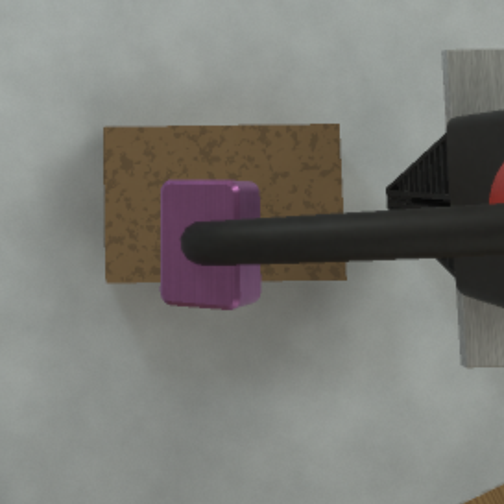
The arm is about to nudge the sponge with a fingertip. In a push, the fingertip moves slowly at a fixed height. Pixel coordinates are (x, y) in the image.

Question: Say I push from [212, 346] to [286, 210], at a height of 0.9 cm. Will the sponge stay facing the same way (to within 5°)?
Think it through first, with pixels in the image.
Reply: In the image, it goes mostly up.
The center of mass is at [219, 201].
The push's line passes right of the center of mass.
Pushing up, right of the center of mass, turns it counterclockwise.
Answer: No
